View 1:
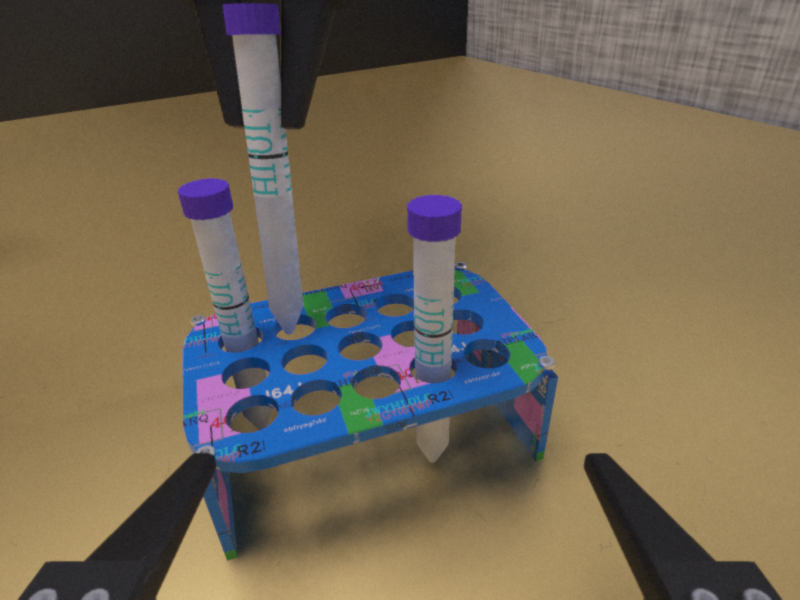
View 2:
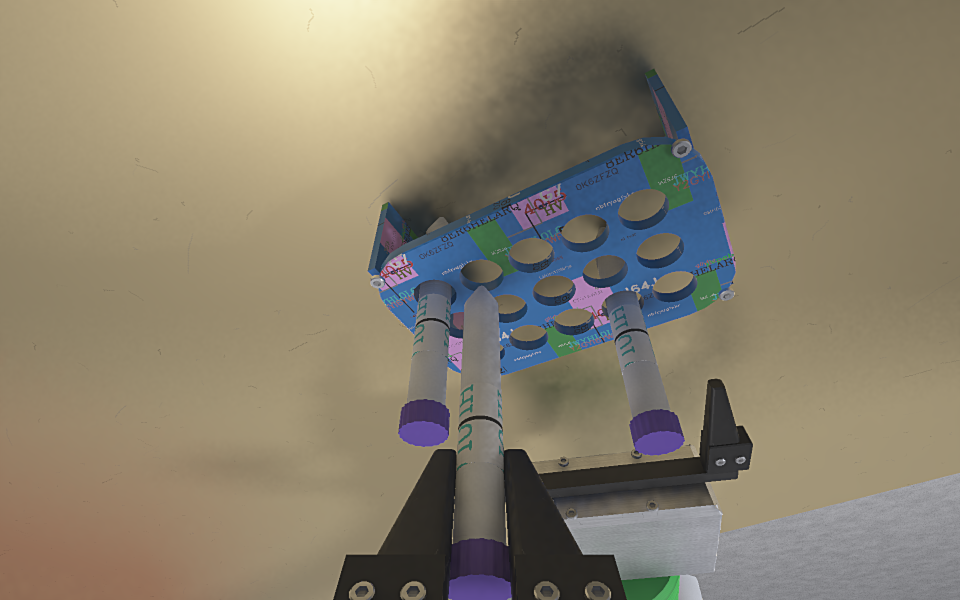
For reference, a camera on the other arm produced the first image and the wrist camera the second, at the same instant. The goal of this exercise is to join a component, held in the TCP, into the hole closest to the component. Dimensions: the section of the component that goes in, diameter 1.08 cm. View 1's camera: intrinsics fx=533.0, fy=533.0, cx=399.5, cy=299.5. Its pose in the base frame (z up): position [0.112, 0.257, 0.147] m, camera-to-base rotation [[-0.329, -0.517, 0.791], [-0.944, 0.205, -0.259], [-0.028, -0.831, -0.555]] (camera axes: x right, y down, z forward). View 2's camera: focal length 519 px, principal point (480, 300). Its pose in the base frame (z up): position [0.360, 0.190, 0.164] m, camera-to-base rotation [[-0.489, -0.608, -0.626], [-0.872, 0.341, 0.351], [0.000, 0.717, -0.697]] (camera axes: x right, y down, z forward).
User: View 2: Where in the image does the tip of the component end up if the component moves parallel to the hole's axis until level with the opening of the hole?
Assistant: (481, 286)

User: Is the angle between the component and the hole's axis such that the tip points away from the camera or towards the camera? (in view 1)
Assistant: towards

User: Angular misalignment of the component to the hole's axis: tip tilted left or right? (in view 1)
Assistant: left

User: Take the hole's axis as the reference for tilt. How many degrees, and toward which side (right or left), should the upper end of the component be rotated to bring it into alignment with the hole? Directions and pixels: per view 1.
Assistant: 3° to the left

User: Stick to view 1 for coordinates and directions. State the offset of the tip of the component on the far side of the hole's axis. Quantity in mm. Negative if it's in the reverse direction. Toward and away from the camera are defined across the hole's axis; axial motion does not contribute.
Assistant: -4.2

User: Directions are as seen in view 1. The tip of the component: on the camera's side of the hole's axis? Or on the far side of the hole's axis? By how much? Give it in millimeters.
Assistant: 4.2 mm to the camera's side

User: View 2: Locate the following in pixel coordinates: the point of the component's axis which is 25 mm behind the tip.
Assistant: (481, 340)

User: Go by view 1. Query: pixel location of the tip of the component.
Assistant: (289, 332)

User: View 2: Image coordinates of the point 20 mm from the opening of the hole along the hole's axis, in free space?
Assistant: (481, 322)

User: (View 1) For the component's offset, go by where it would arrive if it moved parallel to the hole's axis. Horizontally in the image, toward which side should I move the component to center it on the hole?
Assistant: The right.

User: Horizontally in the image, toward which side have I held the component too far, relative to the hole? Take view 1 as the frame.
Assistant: The left.

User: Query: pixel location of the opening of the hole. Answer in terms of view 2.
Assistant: (481, 276)

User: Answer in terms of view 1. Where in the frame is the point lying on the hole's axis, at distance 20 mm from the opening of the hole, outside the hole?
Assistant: (285, 275)

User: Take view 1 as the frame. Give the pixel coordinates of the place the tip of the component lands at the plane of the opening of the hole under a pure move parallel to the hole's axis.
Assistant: (290, 335)

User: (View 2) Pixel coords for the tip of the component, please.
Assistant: (481, 288)

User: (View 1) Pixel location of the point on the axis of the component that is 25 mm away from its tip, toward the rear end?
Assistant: (281, 261)

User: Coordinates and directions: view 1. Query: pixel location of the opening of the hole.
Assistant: (294, 326)

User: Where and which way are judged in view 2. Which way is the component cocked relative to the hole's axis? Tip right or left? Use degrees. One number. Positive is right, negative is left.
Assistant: 0

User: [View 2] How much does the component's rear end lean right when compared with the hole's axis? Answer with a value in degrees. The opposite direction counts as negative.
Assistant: 0
